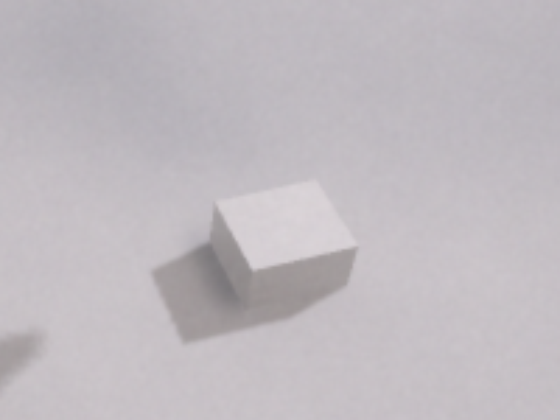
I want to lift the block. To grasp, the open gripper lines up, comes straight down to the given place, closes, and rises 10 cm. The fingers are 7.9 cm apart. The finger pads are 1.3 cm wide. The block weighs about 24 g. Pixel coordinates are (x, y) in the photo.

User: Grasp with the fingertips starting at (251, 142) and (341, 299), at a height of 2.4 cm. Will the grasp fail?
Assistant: Yes
